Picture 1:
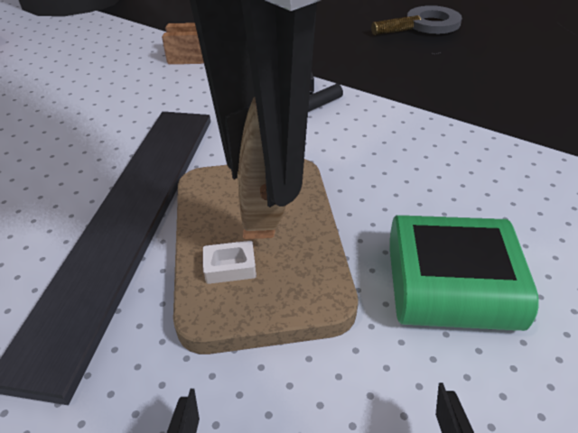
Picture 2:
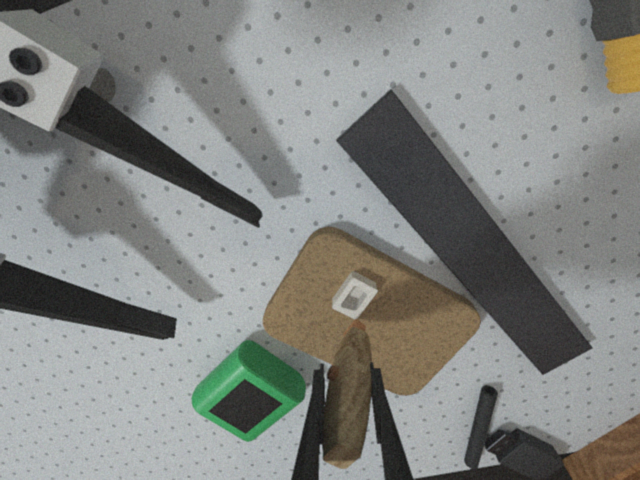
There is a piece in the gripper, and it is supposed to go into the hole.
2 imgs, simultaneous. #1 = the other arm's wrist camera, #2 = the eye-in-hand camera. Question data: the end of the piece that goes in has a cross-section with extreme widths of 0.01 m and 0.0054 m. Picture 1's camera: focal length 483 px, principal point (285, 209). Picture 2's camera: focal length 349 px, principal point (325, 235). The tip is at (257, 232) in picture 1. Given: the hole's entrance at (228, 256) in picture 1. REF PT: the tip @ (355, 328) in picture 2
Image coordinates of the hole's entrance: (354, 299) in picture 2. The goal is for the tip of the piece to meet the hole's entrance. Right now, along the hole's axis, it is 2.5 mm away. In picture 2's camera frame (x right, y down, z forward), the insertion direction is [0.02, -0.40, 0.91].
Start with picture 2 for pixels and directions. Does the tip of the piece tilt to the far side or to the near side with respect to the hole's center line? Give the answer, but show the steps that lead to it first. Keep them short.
If it were straight, the piece would be seen about 39° from end-on
It's seen about 44° from end-on
Its back end leans 44 - 39 = 5° to the far side, so its tip points to the near side
Final answer: Near side
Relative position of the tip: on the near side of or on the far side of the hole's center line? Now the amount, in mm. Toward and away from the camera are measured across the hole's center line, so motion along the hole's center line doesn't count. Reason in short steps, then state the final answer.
Picture 2: tip at (355, 328), hole at (354, 299)
Picture 1: tip at (257, 232), hole at (228, 256)
Let g be the gap along the axis, d the offset away from picture 2's camera, and s the offset to the right in picture 2
s ≈ -0.7 mm
In picture 2 it looks 11.2 mm out along the axis: 0.56 g + 0.83 d = 11.2
In picture 1 it looks 10.3 mm across the axis (right is positive): 0.84 d - 0.54 s = 10.3
Solving: g = 2.5 mm, d = 11.8 mm
Final answer: Far side, 11.8 mm
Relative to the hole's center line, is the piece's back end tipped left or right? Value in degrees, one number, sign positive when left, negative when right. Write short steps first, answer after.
Tip at (355, 328)
30 mm back along its center line: (348, 396)
If it were straight, that would be at (360, 391)
The difference has a component of 13.1 px left
At about 3.21 px/mm, that's 13.1 / 3.21 = 4.1 mm
Its back end leans asin(4.1 / 30) = 8° that way, so its tip points right
Final answer: +8
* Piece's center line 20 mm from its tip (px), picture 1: (263, 187)
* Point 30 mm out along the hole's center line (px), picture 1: (217, 182)
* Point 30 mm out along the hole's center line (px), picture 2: (359, 356)
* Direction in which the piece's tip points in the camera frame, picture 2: [0.15, -0.49, 0.86]
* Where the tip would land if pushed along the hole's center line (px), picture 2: (354, 324)
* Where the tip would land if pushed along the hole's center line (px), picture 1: (258, 238)
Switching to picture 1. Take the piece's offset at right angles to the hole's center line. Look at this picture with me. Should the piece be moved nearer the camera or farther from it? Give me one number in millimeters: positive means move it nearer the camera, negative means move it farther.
+6.3 mm
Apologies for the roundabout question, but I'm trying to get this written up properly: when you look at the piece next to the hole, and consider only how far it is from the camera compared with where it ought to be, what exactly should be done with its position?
Move it closer to the camera
